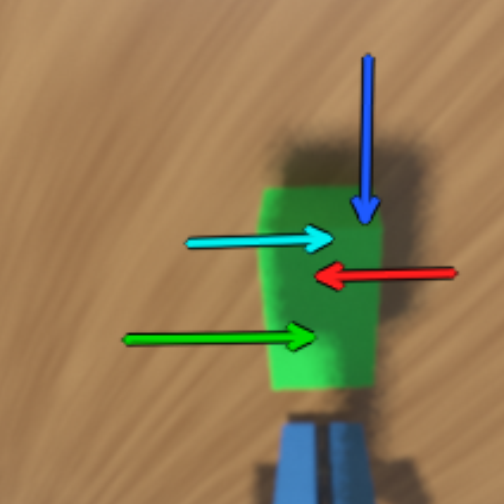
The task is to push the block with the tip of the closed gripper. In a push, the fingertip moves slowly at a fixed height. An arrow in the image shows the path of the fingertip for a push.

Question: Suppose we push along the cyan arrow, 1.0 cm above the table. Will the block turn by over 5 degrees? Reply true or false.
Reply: true
